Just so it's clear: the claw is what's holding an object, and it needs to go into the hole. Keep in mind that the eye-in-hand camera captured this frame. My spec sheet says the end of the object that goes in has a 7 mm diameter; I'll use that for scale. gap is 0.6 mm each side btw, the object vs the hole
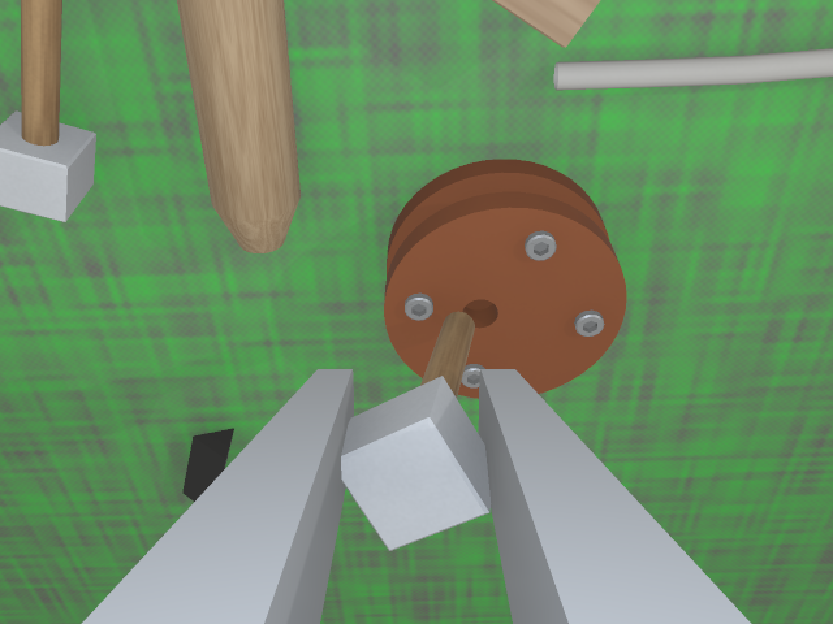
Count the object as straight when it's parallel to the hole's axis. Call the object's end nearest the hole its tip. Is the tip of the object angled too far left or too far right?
Too far right
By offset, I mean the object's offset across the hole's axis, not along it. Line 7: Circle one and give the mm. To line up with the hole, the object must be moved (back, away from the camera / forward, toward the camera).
Back, away from the camera, 0.6 mm
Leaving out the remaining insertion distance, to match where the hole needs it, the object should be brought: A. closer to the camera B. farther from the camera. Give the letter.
B
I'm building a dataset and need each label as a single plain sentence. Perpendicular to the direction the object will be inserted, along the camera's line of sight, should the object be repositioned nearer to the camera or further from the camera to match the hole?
It should be repositioned further from the camera.
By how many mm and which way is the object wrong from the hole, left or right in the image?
4.9 mm left
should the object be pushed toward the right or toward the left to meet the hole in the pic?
toward the right
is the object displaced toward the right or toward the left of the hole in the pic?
toward the left
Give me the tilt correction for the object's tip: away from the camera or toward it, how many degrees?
Toward the camera, 17°
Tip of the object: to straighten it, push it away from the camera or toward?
Toward
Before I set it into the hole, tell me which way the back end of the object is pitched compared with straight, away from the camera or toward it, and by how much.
Toward the camera by 17°
